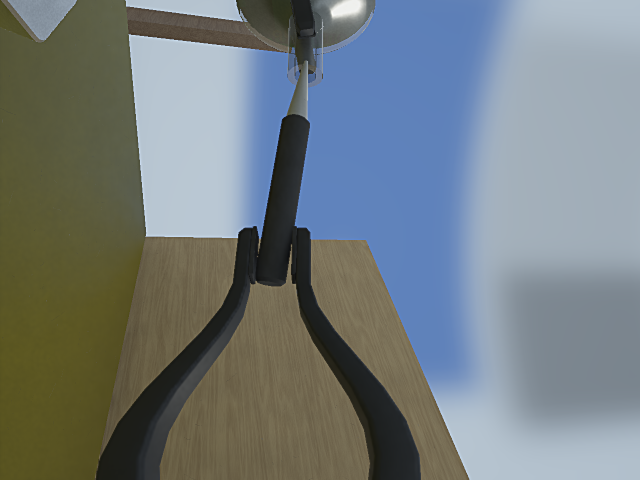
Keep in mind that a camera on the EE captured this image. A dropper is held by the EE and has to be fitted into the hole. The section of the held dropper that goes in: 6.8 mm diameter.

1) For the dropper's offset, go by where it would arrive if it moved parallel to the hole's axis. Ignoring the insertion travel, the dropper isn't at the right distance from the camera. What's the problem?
It's too close to the camera.
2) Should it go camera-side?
No.
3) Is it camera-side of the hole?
Yes.
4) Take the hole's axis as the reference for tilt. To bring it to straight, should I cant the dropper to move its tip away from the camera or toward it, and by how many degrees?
Tip away from the camera, 1.9°
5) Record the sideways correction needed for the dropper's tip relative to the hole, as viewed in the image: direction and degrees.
Left, 7.5°
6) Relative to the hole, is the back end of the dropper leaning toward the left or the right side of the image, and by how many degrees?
Toward the left side, 7.5 degrees
